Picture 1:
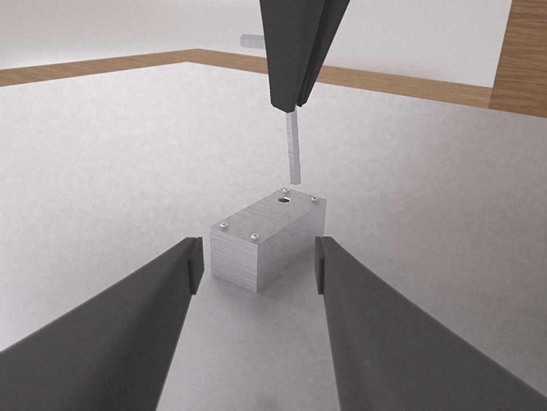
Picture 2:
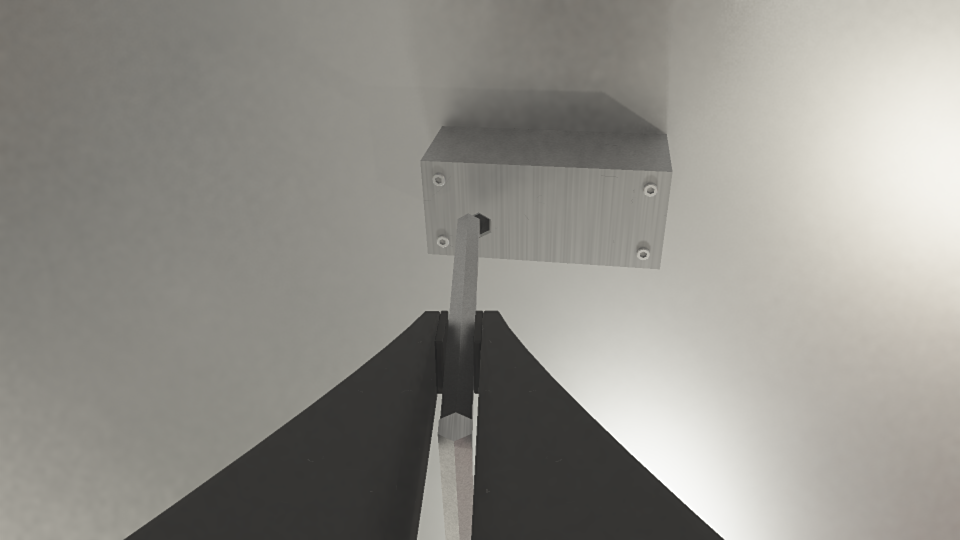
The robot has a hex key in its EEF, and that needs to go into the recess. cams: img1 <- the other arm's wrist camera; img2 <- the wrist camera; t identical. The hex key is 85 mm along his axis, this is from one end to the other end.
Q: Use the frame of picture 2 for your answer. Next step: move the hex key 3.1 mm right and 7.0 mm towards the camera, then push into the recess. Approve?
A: Not yet. That move goes the wrong way. Swing the hex key's back end 9.1° left, pivoting on its tip. Shift the hex key 3.1 mm right and 7.0 mm away from the camera. Then guide it straight in.
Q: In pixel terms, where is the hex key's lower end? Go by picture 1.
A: (296, 182)
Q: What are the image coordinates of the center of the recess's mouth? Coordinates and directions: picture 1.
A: (284, 199)
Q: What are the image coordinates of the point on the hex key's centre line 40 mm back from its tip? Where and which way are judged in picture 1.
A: (291, 119)
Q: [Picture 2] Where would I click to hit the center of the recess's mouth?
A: (478, 225)
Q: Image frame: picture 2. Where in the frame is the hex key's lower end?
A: (468, 223)
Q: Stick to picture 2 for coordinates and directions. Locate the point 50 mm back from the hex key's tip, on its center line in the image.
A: (461, 334)
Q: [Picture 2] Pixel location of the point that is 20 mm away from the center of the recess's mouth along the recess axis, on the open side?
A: (466, 258)
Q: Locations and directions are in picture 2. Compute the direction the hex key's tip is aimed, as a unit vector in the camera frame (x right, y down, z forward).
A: [0.01, -0.55, 0.83]
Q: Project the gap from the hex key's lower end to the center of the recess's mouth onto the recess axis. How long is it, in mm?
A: 13.2 mm
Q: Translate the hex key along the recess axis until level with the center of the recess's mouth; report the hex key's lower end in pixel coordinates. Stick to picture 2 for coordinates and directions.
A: (476, 203)
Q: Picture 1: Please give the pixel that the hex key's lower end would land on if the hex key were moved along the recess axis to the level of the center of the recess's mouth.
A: (294, 202)
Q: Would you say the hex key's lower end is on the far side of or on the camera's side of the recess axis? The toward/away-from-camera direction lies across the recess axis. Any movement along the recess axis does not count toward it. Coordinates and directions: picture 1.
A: Camera's side
